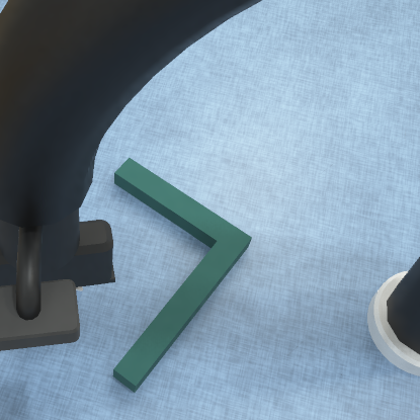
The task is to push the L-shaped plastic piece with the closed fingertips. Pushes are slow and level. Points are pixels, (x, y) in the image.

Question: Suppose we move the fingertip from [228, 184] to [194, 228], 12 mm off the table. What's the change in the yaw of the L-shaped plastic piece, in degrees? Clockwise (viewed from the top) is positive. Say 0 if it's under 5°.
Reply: 0
